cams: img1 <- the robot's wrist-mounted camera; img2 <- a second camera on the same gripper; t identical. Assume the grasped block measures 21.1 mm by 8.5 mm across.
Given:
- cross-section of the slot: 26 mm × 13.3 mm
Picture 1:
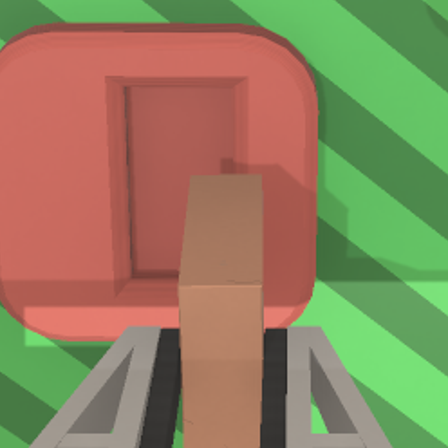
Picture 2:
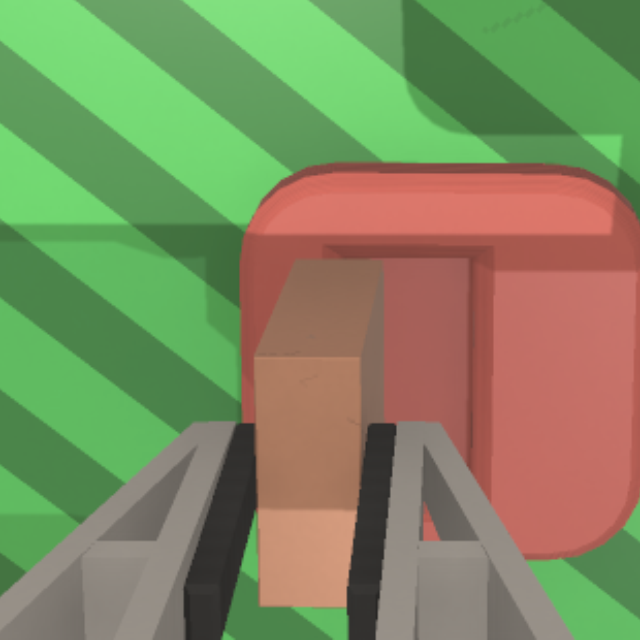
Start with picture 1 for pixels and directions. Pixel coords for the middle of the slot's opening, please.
(179, 191)

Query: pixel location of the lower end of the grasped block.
(228, 254)

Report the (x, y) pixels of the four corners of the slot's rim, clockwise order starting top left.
(122, 92), (231, 92), (233, 286), (129, 285)

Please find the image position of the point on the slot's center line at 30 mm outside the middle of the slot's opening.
(158, 298)

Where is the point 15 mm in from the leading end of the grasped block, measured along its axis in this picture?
(225, 314)

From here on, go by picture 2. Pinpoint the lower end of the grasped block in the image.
(340, 364)

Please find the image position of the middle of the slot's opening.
(408, 385)

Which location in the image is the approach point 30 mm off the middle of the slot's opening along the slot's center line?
(398, 520)

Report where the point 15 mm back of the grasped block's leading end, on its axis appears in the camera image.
(325, 421)

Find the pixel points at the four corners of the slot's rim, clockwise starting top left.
(342, 263), (474, 264), (471, 504), (343, 503)

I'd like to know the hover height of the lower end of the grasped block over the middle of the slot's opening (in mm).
7.4

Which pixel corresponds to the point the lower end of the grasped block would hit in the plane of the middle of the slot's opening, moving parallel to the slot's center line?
(345, 337)

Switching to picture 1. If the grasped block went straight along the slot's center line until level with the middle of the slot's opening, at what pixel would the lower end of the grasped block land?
(230, 229)

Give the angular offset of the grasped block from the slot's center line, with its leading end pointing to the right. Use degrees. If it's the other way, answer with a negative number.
-1

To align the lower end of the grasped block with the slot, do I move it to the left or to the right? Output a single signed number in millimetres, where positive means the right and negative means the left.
-7.0

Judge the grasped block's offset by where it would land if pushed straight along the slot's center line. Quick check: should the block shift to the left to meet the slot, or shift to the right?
It should shift to the left.

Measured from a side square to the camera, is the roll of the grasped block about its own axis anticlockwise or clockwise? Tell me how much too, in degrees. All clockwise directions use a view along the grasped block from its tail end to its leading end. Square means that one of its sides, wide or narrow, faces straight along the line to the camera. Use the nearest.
3° anticlockwise

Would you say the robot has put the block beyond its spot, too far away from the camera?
Yes

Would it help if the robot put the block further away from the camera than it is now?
No
